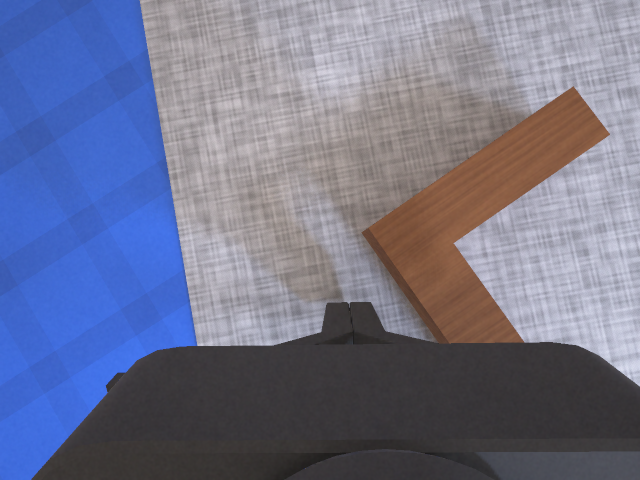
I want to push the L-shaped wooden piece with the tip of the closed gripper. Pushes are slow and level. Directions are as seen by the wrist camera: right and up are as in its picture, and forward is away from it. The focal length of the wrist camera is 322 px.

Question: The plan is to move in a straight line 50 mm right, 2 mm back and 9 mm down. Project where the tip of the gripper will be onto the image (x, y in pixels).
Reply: (470, 341)

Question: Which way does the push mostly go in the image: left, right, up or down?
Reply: right

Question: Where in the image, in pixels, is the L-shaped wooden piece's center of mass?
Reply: (474, 257)

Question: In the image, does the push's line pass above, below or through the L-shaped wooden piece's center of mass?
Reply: Below it

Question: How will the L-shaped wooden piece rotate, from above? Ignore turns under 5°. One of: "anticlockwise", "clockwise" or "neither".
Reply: anticlockwise
